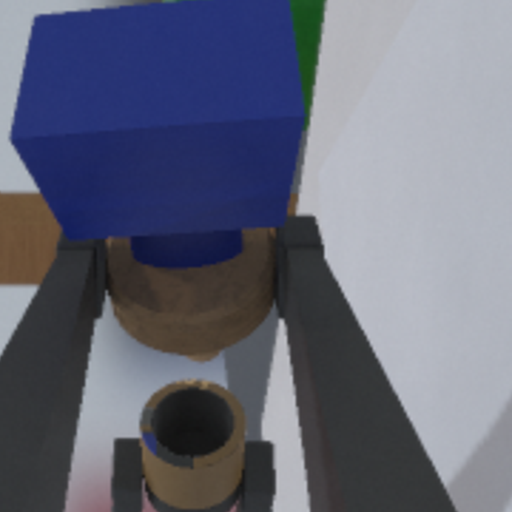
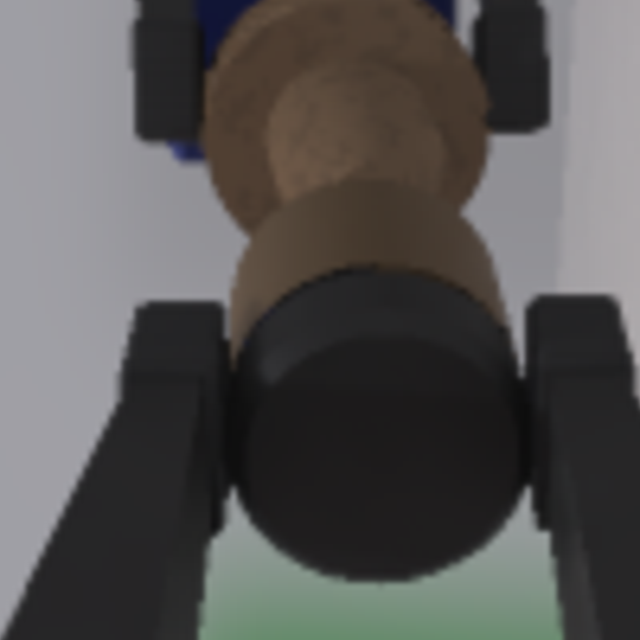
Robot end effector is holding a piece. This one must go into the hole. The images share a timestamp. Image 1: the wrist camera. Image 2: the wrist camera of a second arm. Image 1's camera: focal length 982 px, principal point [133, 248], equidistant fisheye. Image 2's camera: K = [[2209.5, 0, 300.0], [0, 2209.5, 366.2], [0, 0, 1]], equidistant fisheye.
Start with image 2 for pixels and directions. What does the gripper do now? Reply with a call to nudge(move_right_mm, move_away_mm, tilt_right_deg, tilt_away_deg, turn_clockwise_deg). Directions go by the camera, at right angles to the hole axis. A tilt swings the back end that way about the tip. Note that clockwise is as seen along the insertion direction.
nudge(-2.1, -1.0, 5, 1, 0)

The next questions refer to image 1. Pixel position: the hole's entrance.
[192, 421]

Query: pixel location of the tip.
[202, 345]

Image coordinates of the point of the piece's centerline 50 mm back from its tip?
[177, 183]

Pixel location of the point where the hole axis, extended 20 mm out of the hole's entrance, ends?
[192, 374]

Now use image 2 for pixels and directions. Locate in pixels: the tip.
[373, 200]

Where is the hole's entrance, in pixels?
[365, 302]

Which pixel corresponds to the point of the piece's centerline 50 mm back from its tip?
[319, 61]

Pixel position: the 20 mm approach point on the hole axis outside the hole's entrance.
[356, 227]

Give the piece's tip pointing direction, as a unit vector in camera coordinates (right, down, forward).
[0.11, 0.43, -0.90]

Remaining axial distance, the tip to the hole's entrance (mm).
30 mm

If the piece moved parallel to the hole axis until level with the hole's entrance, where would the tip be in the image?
[388, 309]

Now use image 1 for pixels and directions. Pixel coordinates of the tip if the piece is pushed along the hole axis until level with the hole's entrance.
[201, 419]
